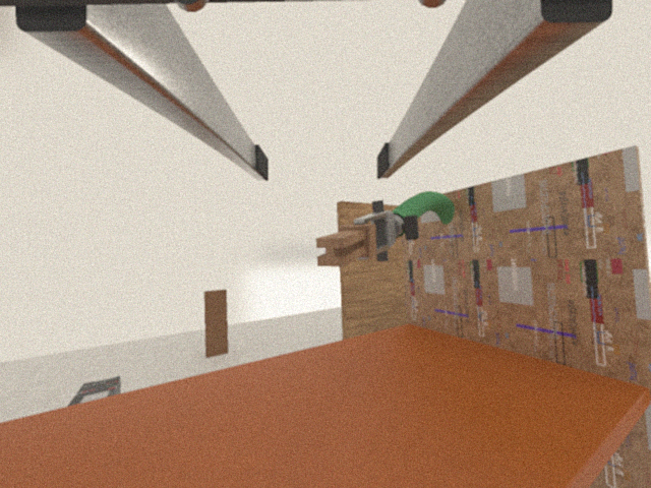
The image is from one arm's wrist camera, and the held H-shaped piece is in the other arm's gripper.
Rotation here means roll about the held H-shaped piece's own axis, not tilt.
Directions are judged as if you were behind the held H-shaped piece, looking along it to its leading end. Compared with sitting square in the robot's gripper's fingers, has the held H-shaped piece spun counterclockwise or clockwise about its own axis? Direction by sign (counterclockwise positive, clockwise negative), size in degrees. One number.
+3

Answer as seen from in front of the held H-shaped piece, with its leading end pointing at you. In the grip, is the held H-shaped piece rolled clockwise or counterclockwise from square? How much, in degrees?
clockwise, 3°

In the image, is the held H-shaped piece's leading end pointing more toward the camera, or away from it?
toward
